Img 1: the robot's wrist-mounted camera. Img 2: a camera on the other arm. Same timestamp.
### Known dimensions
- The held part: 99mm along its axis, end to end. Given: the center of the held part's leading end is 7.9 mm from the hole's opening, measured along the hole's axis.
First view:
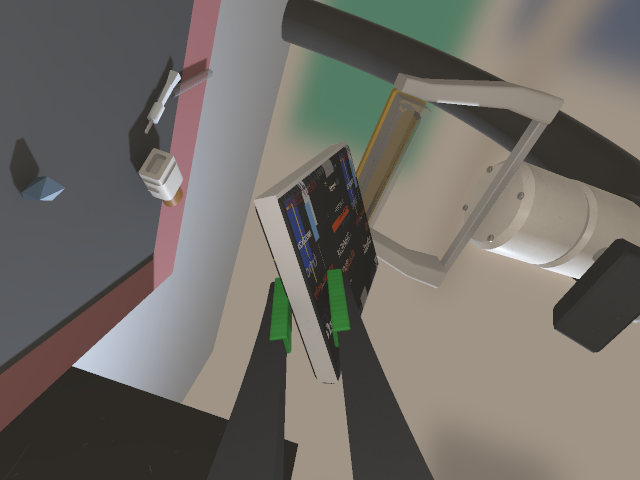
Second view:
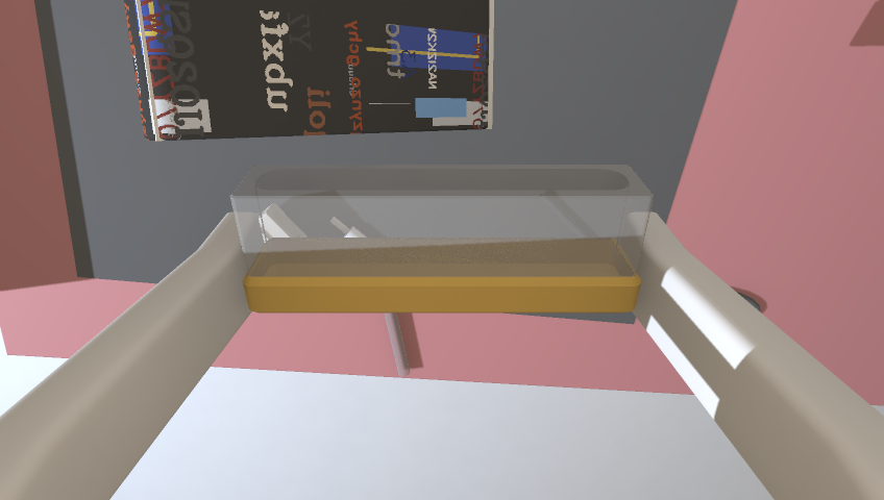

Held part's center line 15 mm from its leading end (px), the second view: [343, 64]

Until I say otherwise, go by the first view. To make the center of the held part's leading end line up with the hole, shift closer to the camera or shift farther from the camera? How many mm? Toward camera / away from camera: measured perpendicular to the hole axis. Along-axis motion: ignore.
13.7 mm closer

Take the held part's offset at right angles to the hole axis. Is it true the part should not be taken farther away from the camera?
Yes

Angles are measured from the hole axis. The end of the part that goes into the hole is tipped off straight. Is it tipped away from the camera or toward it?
away

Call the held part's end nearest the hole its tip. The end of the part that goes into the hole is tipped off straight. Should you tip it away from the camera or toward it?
toward
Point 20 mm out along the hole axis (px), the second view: [441, 88]
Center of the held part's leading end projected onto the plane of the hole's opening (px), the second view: [350, 165]
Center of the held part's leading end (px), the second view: [347, 133]
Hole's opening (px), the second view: [441, 179]

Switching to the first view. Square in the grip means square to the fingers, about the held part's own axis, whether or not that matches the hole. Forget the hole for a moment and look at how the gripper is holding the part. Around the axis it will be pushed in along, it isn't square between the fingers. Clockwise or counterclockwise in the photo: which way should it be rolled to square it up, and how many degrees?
clockwise, 8 degrees

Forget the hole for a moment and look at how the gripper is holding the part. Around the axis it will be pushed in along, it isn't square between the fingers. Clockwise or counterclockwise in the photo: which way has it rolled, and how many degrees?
counterclockwise, 8 degrees

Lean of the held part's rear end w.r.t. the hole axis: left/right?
Left

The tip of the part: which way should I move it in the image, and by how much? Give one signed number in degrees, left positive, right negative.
14°

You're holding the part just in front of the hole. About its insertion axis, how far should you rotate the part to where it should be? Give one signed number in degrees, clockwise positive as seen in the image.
+38°
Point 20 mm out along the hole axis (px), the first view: [385, 191]
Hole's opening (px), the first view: [382, 178]
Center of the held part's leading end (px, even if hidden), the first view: [356, 210]
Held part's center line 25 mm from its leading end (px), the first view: [346, 225]

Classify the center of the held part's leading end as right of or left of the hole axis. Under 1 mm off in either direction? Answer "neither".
Left
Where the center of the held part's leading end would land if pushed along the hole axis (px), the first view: [355, 204]
